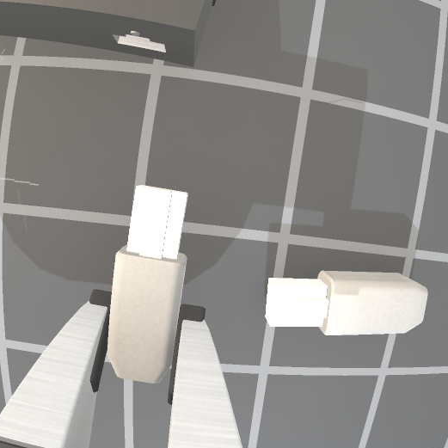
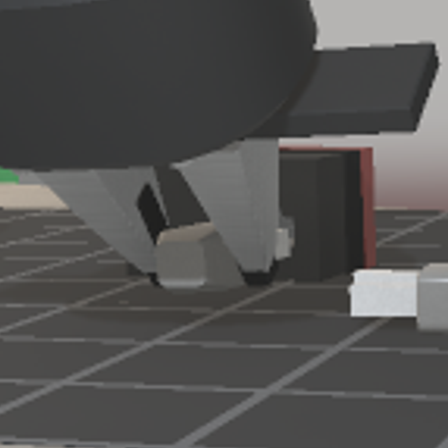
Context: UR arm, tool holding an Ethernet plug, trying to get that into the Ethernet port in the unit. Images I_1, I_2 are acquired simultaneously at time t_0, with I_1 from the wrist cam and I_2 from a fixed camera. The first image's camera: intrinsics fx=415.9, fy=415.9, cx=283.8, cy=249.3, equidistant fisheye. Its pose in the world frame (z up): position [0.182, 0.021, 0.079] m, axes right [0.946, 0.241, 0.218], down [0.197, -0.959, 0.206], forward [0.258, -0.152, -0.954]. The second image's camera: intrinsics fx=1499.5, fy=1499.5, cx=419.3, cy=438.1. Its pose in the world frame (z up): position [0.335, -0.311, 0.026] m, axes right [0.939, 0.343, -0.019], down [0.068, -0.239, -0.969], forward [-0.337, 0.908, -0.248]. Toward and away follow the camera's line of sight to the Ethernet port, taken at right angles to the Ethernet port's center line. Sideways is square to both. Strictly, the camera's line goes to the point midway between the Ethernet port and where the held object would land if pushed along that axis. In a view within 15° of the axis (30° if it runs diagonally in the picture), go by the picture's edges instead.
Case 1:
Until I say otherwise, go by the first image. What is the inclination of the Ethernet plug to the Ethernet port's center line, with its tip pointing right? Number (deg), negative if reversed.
-2.3

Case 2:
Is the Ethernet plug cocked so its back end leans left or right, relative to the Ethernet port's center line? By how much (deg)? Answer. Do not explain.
2.3 deg right

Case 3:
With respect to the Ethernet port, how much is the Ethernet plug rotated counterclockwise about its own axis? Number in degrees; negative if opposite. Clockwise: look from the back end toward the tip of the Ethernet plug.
2.3

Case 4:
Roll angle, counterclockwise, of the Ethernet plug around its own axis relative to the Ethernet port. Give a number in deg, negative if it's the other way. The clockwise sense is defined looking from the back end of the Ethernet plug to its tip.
2.3

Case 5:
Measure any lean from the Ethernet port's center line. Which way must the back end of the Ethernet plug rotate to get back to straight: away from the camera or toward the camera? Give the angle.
Away from the camera, 1.6°

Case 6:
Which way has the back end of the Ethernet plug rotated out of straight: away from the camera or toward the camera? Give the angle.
Toward the camera, 1.6°
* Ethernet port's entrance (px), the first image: (139, 43)
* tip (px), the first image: (163, 189)
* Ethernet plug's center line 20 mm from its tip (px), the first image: (150, 273)
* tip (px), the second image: (267, 242)
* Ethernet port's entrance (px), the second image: (272, 230)
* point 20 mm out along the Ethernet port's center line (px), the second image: (237, 239)
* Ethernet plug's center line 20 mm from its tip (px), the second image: (232, 251)
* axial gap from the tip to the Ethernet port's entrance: 32.0 mm
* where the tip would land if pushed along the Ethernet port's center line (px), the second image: (321, 227)
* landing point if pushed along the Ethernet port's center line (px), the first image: (197, 54)

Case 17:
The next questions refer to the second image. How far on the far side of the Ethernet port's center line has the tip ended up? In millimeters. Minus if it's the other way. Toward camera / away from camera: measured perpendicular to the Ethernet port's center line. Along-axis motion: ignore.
-13.8

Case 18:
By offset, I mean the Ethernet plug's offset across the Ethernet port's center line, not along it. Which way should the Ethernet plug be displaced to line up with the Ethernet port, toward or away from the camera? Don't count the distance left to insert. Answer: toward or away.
away

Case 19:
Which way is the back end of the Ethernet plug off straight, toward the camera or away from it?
Toward the camera, by 2.8°.

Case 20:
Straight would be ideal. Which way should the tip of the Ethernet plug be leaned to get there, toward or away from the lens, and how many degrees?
Toward the lens, 2.8°
